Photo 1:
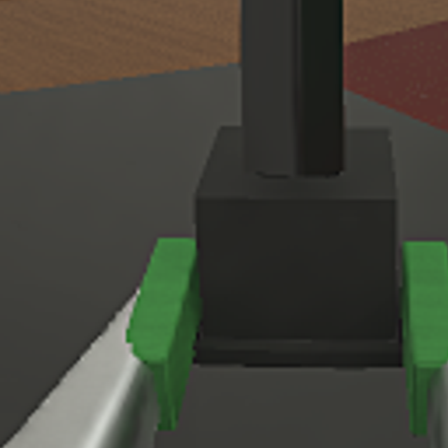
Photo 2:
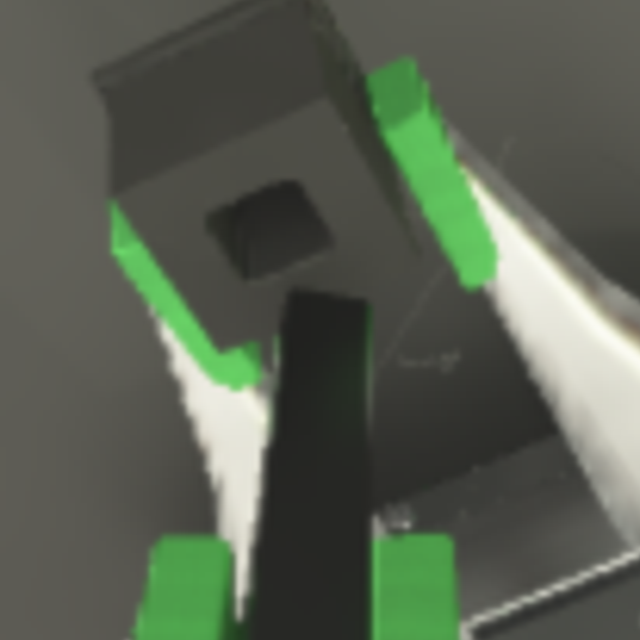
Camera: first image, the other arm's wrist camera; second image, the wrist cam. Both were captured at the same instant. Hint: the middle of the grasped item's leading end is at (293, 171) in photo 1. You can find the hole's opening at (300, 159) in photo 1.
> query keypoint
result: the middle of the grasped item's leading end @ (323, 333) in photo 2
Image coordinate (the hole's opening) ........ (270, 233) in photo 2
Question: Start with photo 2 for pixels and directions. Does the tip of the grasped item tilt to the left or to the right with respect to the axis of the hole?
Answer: right

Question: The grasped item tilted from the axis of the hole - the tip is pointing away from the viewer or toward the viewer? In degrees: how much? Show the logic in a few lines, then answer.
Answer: If it were straight, the grasped item would be seen about 41° from end-on
It's seen about 24° from end-on
Its rear end leans 41 - 24 = 17° toward the viewer, so its tip points away from the viewer
Answer: 17° away

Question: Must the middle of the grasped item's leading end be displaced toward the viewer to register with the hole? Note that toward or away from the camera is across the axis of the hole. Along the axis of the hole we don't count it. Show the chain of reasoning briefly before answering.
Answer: Photo 2: tip at (323, 333), hole at (270, 233)
Photo 1: tip at (293, 171), hole at (300, 159)
Let g be the gap along the axis, d the offset away from photo 2's camera, and s the offset to the right in photo 2
s ≈ 3.7 mm
In photo 2 it looks 12.0 mm out along the axis: 0.6 g + 0.8 d - 0.01 s = 12.0
In photo 1 it looks -1.4 mm out along the axis: 0.92 g - 0.36 d - 0.14 s = -1.4
Solving: g = 3.8 mm, d = 12.2 mm
Answer: yes

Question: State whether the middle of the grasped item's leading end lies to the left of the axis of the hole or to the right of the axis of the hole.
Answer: right

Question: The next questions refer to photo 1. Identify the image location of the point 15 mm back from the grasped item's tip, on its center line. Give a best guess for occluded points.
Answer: (292, 52)

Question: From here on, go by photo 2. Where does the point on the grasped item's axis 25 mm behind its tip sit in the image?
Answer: (316, 435)

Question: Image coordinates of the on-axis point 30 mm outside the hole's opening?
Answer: (303, 420)

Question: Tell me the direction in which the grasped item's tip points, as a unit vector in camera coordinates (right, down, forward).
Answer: [0.02, -0.24, 0.97]

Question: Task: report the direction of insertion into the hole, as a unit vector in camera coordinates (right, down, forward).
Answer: [-0.14, -0.51, 0.85]

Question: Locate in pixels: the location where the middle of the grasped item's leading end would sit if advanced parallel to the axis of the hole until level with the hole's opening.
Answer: (319, 311)

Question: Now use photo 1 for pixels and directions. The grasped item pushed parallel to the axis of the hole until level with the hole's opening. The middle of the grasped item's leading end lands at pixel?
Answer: (294, 198)
